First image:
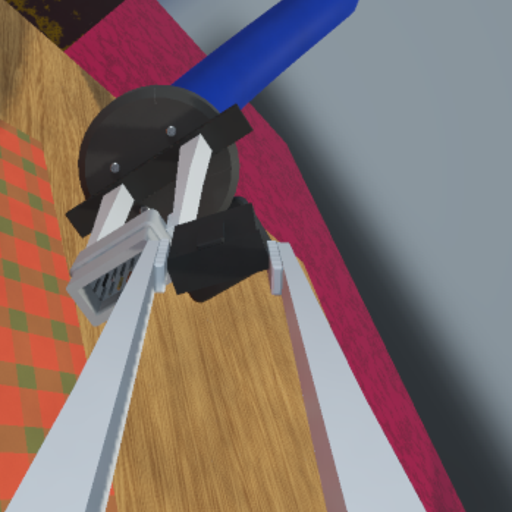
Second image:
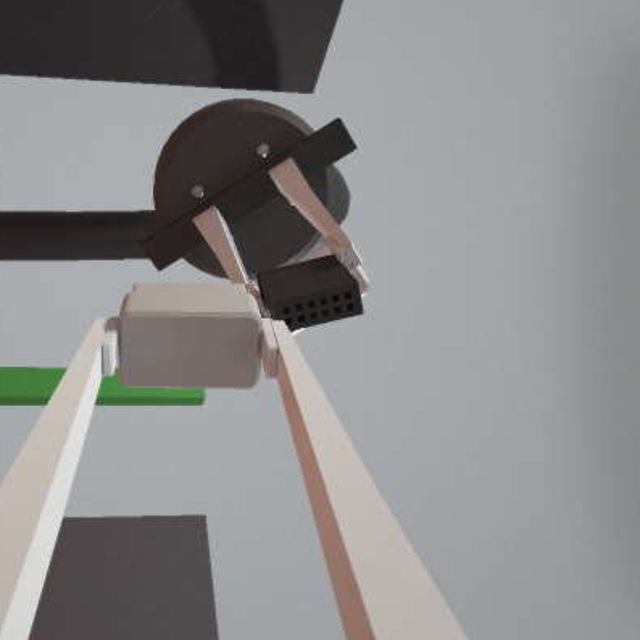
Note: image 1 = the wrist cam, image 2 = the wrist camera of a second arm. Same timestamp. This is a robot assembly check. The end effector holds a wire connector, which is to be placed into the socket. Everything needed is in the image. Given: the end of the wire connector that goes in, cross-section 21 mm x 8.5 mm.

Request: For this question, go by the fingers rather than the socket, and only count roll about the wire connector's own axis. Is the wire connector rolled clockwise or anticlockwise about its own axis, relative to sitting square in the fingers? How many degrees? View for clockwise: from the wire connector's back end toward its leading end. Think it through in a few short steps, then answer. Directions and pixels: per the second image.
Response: Across its leading end, its midline runs from [275, 318] to [361, 298]
Square in the fingers, that would run from [280, 330] to [356, 286]
So it's rolled about 19° anticlockwise
Answer: 19 degrees anticlockwise

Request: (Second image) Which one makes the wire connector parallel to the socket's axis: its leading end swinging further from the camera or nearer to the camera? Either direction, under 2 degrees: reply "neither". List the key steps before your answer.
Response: Leading end at [318, 308]
20 mm back along its center line: [301, 282]
If it were straight, that would be at [303, 282]
The difference has a component of 1.1 px nearer to the camera
At about 3.5 px/mm, that's 1.1 / 3.5 = 0.3 mm
Its back end leans asin(0.3 / 20) = 1° that way, so its leading end points further from the camera
Answer: neither

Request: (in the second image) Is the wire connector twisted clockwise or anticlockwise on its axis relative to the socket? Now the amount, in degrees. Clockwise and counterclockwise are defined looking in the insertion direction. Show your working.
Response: Across its leading end, its midline runs from [275, 318] to [361, 298]
Matched to the socket, that would run from [275, 308] to [362, 308]
So it's rolled about 14° clockwise
Answer: 14 degrees clockwise

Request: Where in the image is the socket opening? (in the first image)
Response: [119, 284]

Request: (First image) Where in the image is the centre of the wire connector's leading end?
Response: [217, 228]

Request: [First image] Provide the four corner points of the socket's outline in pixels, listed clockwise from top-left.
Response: [77, 290], [142, 250], [161, 277], [96, 316]

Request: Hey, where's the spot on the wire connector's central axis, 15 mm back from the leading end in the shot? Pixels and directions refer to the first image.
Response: [217, 250]

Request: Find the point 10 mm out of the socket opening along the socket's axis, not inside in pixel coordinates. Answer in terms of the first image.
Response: [113, 300]

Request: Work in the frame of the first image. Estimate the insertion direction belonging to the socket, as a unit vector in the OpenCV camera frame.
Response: [0.06, -0.24, 0.97]

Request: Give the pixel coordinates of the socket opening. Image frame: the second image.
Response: [188, 311]

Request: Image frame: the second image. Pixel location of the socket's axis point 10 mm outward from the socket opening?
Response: [188, 297]

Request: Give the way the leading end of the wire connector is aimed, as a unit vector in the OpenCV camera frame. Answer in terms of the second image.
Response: [0.00, 0.26, -0.96]

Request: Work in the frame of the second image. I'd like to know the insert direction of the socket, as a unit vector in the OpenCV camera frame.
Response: [-0.03, 0.26, -0.97]

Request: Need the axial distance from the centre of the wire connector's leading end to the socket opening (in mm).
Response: 0.5

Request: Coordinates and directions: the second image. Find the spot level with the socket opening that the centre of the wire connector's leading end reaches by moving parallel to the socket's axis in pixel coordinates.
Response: [318, 309]

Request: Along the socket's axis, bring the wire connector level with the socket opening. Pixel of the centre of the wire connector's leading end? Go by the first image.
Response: [217, 227]

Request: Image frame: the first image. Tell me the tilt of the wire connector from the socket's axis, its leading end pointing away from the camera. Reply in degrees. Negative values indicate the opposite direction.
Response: -2
